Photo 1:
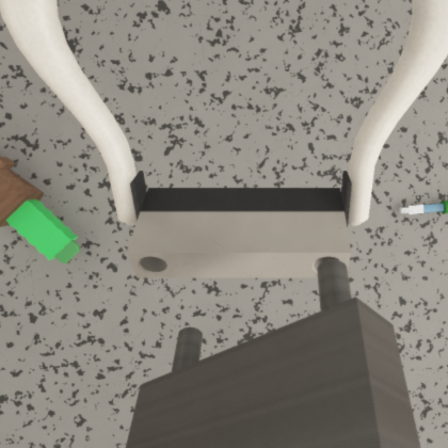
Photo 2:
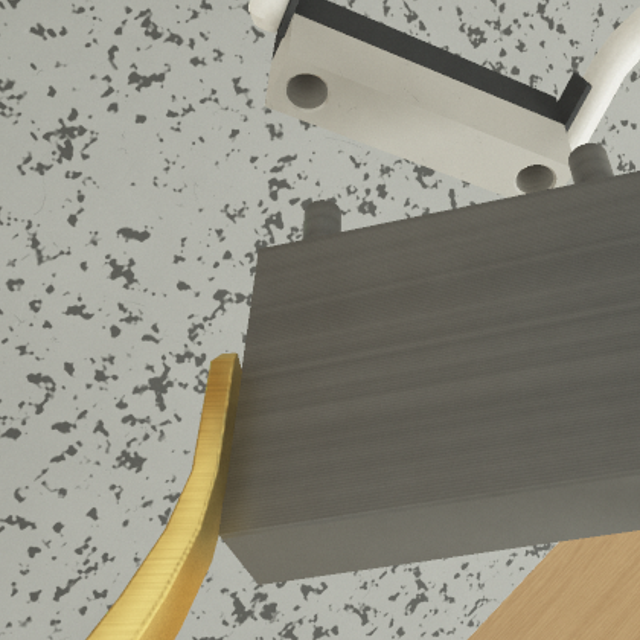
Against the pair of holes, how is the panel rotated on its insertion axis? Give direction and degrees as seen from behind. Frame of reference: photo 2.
Anticlockwise 40.4°
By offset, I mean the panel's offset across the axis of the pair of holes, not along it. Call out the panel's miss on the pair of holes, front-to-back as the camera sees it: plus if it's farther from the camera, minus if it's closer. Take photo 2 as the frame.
+2 mm
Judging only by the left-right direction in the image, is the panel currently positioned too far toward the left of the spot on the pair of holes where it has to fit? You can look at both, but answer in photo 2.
No
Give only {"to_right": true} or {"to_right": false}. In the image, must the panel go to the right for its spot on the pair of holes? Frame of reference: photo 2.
{"to_right": false}
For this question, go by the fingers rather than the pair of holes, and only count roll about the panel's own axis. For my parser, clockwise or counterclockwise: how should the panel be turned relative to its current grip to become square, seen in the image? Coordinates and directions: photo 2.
clockwise
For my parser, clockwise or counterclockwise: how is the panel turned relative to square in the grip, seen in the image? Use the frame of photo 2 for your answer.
counterclockwise
